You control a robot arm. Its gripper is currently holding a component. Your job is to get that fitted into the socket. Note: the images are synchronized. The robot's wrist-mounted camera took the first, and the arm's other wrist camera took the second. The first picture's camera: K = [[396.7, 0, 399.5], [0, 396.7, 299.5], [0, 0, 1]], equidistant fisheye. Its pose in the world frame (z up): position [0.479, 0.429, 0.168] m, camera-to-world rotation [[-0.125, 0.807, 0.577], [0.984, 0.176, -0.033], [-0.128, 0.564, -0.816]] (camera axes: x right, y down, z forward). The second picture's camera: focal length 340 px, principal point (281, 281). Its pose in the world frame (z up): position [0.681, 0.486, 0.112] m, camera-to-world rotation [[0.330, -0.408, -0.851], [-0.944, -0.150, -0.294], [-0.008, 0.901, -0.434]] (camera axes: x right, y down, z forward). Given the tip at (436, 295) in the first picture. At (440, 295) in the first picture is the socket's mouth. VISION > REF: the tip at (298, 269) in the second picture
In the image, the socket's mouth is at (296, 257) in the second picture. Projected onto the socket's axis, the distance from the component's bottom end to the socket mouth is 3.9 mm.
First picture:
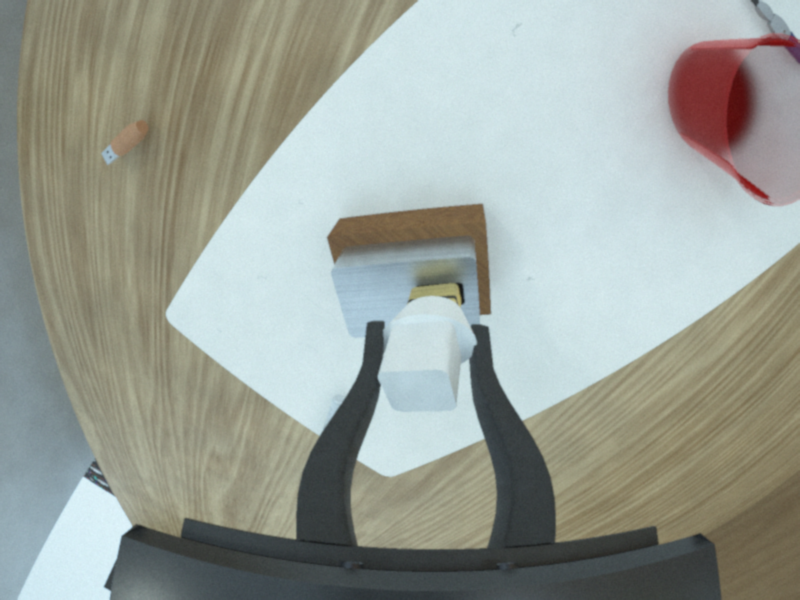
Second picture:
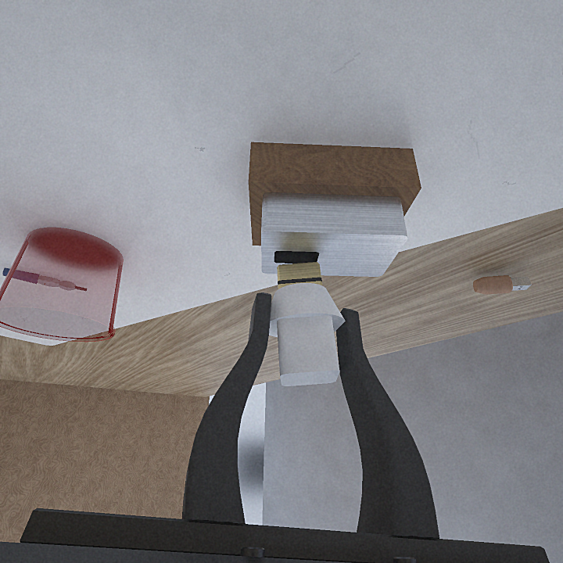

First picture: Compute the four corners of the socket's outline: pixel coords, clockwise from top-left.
(414, 285), (463, 282), (465, 304), (418, 307)

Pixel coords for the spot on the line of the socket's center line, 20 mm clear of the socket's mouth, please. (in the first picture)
(437, 327)

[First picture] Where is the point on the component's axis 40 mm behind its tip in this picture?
(421, 375)

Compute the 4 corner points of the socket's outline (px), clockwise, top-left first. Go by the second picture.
(274, 250), (319, 252), (316, 264), (273, 263)

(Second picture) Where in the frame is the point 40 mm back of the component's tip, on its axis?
(307, 361)

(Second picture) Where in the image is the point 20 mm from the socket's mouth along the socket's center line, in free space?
(296, 301)

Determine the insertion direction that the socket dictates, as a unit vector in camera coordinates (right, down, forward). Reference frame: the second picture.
[0.01, -0.90, 0.43]

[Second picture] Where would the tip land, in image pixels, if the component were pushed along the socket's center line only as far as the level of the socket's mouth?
(297, 261)

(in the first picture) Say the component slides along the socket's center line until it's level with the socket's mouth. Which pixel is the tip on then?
(436, 289)

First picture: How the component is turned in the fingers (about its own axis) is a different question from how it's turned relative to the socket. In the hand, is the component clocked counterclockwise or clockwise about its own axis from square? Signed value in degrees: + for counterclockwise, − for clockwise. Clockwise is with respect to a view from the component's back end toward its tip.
16

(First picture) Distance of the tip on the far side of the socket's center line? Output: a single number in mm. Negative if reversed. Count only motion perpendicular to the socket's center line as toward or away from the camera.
-3

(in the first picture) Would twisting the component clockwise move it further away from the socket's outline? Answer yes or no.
No

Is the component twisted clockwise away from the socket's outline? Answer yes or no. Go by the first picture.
No

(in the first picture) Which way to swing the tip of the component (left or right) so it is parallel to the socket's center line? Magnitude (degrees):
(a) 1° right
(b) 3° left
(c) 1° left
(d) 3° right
b

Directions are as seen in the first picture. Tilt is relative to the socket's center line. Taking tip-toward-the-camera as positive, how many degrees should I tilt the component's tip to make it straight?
-4 degrees

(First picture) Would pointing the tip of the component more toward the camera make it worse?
Yes
